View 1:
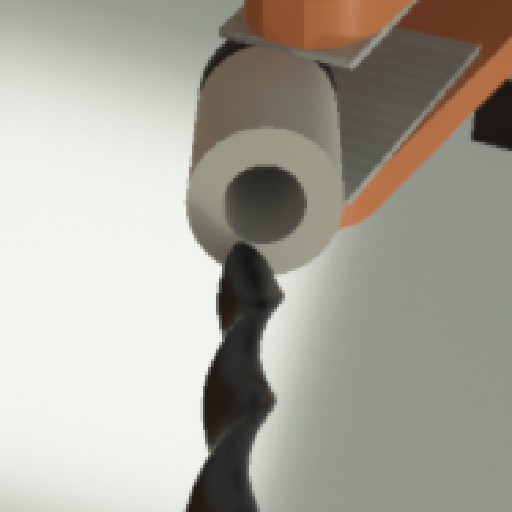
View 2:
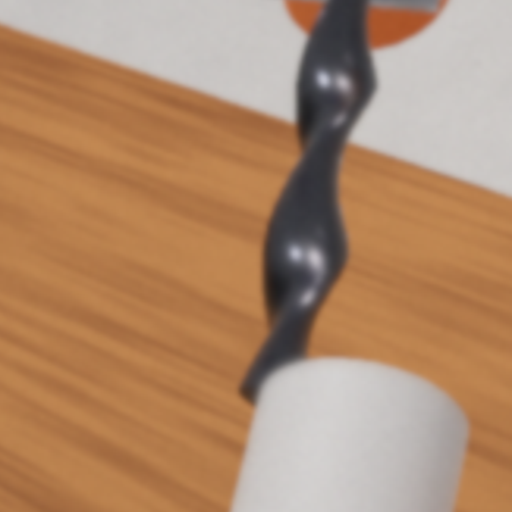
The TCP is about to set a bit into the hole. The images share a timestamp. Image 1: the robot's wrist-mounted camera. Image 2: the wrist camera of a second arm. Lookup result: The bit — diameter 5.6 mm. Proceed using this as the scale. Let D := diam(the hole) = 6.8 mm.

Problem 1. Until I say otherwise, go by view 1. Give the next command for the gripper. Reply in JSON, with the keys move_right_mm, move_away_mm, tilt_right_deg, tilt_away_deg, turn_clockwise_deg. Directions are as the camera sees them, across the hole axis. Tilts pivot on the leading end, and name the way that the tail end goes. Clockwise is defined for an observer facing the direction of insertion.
{"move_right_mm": 0.7, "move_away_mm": -5.4, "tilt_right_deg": 2, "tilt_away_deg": -3, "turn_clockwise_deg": 0}
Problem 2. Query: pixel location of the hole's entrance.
[264, 205]
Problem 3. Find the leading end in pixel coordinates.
[254, 267]
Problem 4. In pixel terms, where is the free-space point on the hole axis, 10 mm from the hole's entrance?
[262, 265]
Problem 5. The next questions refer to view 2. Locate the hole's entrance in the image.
[363, 417]
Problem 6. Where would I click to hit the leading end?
[277, 405]
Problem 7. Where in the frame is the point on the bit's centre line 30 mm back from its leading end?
[346, 32]
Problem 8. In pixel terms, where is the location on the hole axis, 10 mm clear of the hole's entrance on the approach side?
[393, 278]
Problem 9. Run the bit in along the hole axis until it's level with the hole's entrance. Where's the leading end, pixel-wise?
[277, 409]
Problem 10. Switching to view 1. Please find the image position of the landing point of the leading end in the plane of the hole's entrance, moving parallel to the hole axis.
[254, 265]
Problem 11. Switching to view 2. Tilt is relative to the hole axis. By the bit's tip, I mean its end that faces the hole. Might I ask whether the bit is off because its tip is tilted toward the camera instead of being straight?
Yes
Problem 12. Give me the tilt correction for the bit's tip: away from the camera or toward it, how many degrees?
Away from the camera, 3°
